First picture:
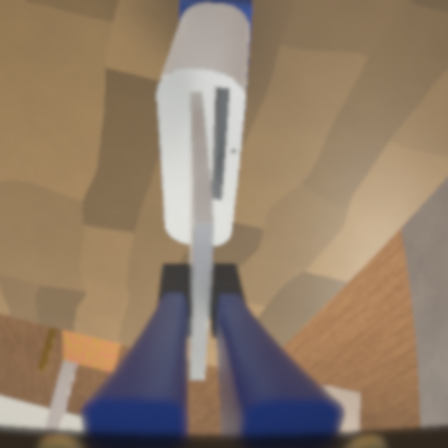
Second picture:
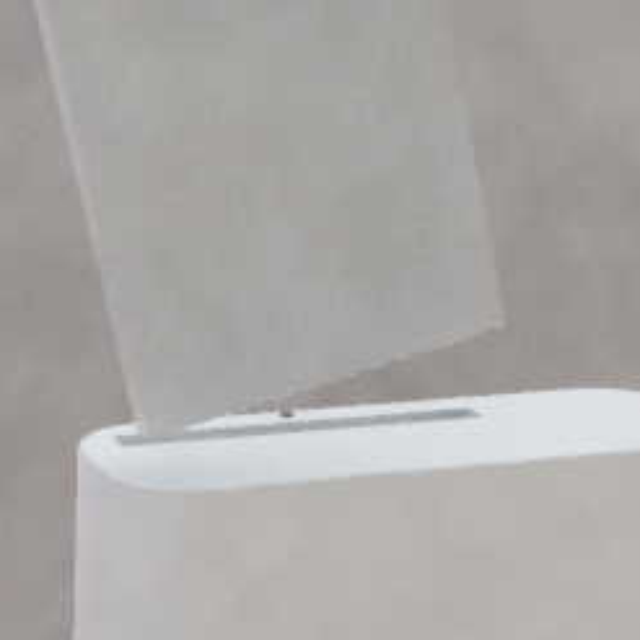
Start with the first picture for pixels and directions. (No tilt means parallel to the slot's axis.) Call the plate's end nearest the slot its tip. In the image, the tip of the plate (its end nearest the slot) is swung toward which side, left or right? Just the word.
left
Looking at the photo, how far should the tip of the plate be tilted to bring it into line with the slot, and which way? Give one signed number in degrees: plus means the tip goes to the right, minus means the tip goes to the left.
7°
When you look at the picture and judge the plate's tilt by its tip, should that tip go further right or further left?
The tip should go further right.
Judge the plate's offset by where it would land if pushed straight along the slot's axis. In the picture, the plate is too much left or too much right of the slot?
Too much left
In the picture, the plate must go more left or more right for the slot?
More right
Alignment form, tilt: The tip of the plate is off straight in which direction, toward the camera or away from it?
The tip is off straight by 14° away from the camera.
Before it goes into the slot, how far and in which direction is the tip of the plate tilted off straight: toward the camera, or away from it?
14° away from the camera
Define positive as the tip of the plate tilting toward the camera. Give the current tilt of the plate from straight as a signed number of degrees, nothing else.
-14
